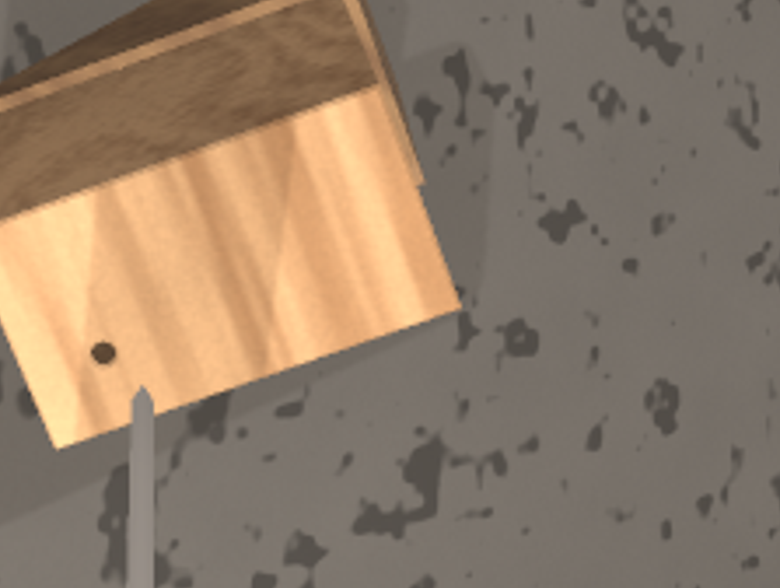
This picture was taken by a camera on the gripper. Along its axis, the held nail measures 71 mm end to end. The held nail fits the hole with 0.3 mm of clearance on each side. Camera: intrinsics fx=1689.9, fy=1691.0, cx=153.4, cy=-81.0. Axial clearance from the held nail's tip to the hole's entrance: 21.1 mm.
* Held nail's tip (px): [142, 387]
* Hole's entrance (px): [103, 354]
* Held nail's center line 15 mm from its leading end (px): [141, 474]
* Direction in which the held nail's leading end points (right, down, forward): [0.00, -0.21, 0.98]
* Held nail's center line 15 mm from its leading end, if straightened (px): [141, 474]
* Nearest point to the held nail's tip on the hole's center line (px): [96, 460]
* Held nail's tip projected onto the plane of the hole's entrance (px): [143, 288]
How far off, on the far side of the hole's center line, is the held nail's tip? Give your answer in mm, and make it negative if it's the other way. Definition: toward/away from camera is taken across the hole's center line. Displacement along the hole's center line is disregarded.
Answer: -7.6
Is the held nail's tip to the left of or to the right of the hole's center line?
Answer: Right
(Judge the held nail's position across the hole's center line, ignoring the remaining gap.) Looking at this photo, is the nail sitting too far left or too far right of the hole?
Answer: It's sitting too far right.
